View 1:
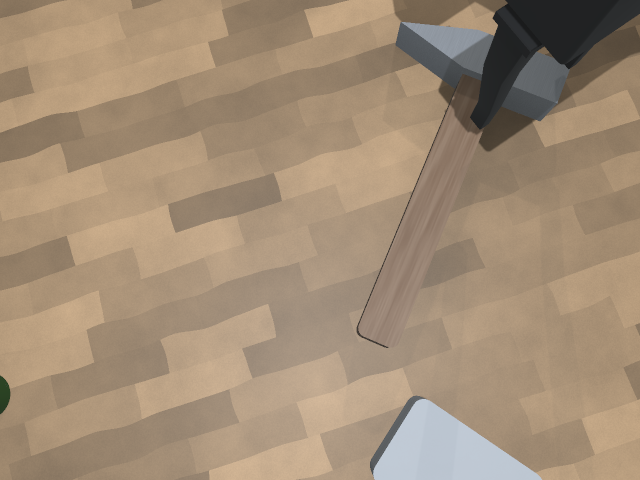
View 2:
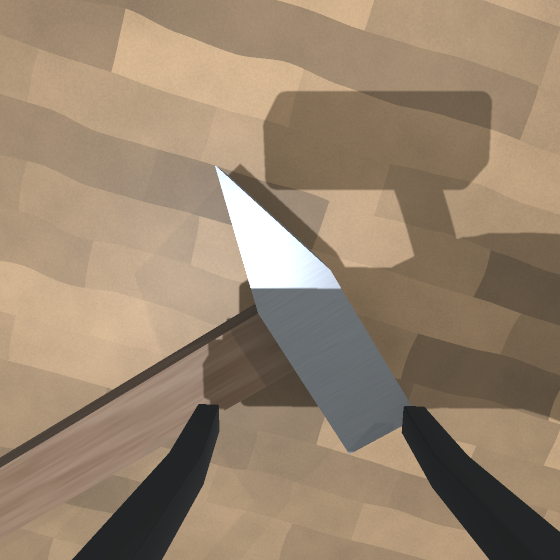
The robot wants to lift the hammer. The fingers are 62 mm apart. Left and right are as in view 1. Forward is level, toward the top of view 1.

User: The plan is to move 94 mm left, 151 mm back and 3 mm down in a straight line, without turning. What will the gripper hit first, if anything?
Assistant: Nothing
